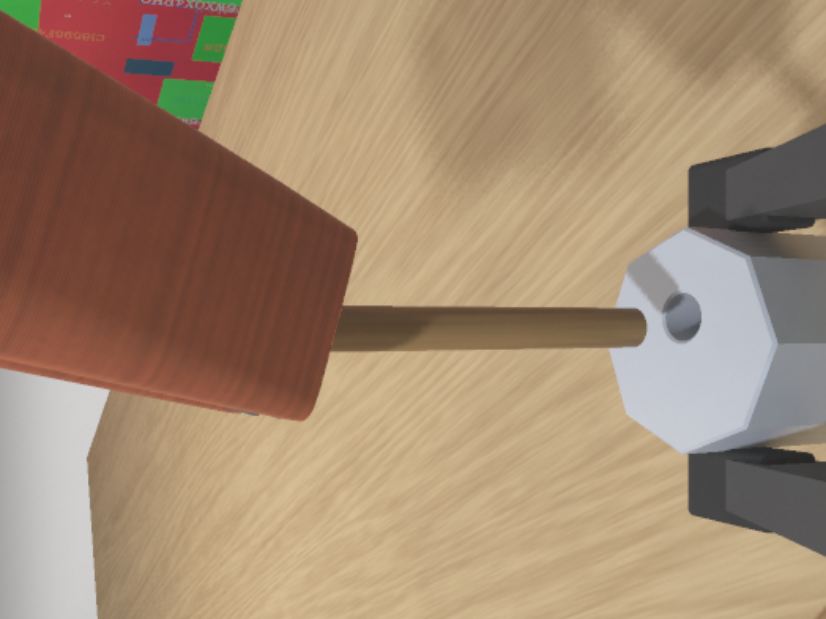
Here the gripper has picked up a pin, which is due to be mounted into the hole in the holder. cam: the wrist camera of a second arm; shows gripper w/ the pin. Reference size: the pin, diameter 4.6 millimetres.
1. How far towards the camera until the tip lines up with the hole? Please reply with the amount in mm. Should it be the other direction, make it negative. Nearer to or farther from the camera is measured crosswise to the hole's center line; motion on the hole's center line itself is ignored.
-1.8
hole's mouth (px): (681, 317)
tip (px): (636, 327)
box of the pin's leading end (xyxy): [626, 313, 647, 342]
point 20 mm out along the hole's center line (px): (549, 315)
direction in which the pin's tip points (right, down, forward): [0.88, -0.01, 0.48]
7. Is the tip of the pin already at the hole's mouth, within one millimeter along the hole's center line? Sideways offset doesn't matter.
no
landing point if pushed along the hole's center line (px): (692, 327)
